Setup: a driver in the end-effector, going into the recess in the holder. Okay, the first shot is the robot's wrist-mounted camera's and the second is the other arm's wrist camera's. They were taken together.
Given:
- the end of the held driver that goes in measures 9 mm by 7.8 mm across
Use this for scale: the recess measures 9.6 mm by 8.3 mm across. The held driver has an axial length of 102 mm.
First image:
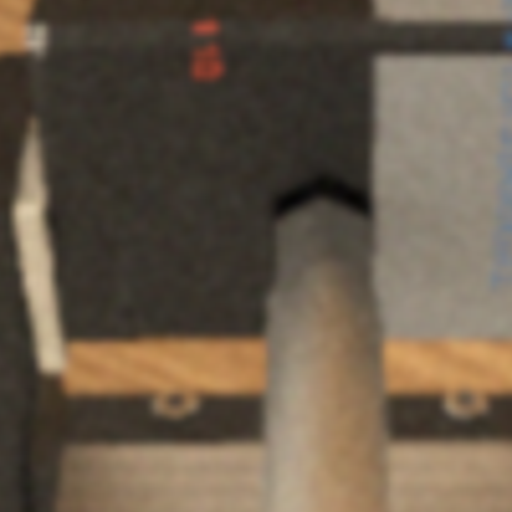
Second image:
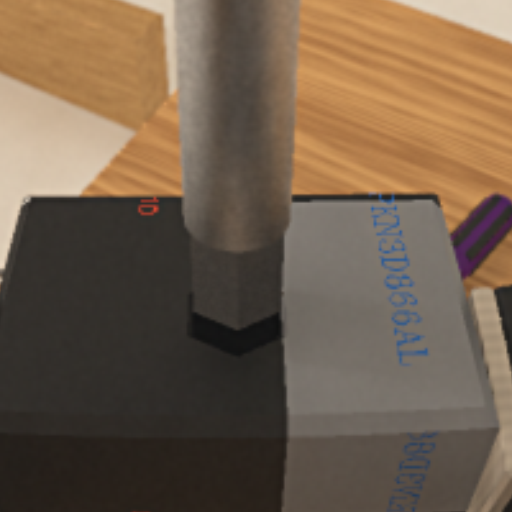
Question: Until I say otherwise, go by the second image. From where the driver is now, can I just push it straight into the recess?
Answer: Yes. It's lined up and straight, so slide it straight in.
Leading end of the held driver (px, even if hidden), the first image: (324, 240)
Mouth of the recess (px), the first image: (324, 225)
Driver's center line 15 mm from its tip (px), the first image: (325, 346)
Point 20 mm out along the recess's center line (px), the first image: (325, 368)
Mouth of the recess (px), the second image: (237, 314)
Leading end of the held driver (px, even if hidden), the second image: (237, 297)
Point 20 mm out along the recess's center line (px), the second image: (237, 140)
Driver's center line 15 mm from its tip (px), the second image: (237, 167)
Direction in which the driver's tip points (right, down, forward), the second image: [0.01, 0.80, 0.60]
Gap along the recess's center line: 2.3 mm
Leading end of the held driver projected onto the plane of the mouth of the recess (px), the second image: (237, 314)
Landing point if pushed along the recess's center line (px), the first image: (324, 225)
